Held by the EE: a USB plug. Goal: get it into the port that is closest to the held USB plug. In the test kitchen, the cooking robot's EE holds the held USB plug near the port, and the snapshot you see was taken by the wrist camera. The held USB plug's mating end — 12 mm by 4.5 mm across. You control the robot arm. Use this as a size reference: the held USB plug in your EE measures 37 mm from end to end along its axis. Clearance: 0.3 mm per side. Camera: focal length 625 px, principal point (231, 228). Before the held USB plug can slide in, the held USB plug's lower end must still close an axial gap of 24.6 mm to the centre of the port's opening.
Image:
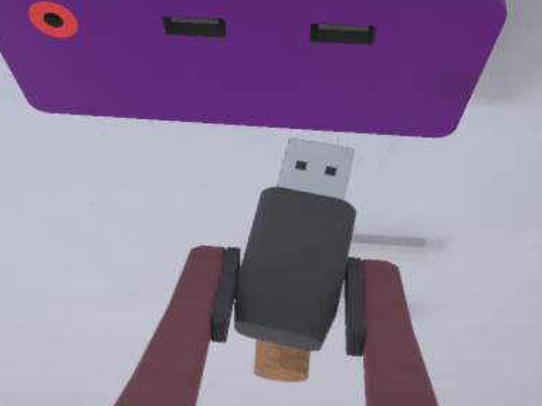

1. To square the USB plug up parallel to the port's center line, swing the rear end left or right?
Right
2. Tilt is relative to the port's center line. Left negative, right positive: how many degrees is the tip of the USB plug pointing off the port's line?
8°
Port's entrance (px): (342, 34)
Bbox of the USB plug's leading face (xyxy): [288, 136, 355, 161]
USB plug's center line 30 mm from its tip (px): (286, 299)
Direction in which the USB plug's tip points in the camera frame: [0.25, -0.87, 0.42]
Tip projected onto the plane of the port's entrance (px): (327, 46)
